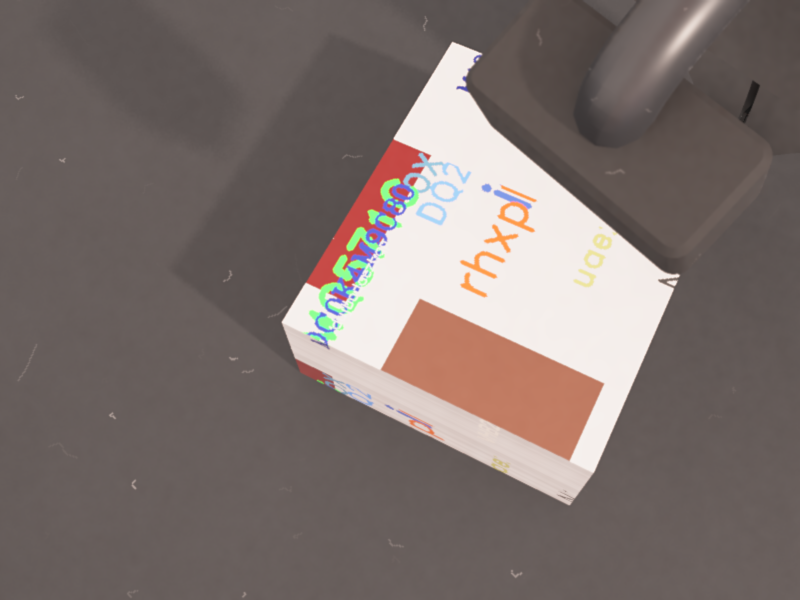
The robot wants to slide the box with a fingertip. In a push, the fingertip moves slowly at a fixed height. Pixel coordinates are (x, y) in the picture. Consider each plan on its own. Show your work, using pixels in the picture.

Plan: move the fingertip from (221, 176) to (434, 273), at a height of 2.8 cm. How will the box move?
Center of mass: (509, 266)
Looking along the push, its line passes 1.5 cm right of the center of mass.
Pushing on the right turns it counterclockwise.
Answer: It slides, and turns counterclockwise by about 10° (seen from above).

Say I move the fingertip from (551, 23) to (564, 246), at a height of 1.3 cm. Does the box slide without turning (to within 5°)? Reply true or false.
Center of mass: (509, 266)
Looking along the push, its line passes 1.8 cm left of the center of mass.
Pushing on the left turns it clockwise.
Answer: false

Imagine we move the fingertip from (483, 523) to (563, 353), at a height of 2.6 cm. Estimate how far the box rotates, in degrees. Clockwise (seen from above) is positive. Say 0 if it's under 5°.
Center of mass: (509, 266)
Looking along the push, its line passes 2.5 cm right of the center of mass.
Pushing on the right turns it counterclockwise.
Answer: -13

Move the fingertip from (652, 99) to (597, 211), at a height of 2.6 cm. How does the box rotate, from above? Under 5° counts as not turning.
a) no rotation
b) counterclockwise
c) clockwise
Center of mass: (509, 266)
Looking along the push, its line passes 1.7 cm left of the center of mass.
Pushing on the left turns it clockwise.
Answer: c

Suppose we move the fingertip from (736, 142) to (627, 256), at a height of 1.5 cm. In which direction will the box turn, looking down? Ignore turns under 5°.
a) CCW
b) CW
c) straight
Center of mass: (509, 266)
Looking along the push, its line passes 2.2 cm left of the center of mass.
Pushing on the left turns it clockwise.
Answer: b
